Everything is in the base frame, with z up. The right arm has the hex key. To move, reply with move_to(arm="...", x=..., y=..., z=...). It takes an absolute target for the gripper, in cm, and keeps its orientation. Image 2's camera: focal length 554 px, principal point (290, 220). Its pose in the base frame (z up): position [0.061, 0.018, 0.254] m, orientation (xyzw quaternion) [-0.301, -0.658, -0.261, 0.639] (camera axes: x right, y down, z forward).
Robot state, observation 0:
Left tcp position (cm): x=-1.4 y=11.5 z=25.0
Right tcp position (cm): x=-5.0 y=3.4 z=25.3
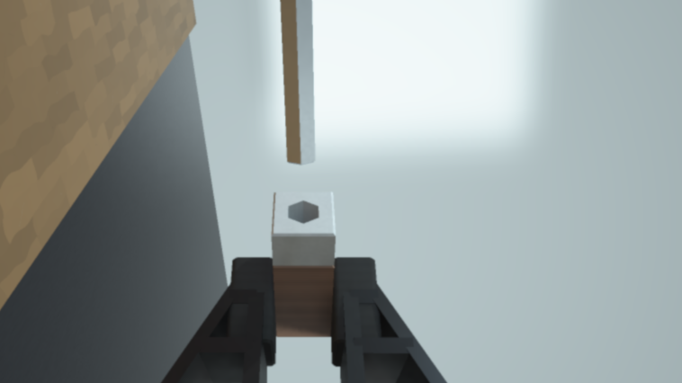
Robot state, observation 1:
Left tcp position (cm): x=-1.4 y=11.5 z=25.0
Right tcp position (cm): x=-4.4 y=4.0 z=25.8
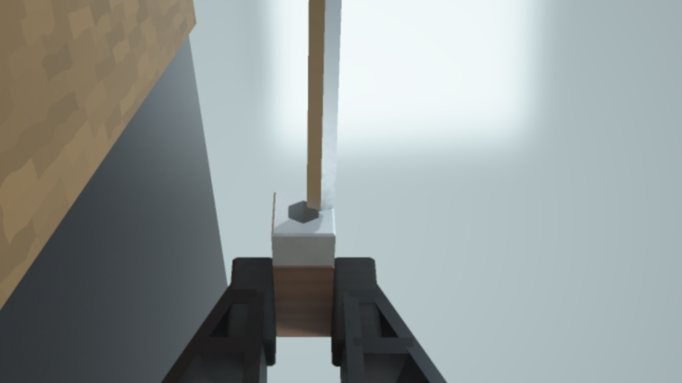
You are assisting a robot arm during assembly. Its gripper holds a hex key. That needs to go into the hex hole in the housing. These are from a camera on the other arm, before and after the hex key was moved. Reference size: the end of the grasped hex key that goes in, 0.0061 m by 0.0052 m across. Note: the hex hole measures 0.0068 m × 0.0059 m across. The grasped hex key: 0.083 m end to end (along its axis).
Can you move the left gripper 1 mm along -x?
move_to(arm="left", x=-1.5, y=11.5, z=25.0)
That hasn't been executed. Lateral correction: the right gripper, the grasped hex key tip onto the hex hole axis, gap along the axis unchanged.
move_to(arm="right", x=-4.4, y=4.0, z=25.5)
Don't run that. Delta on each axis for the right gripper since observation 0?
x=0.6 y=0.6 z=0.5
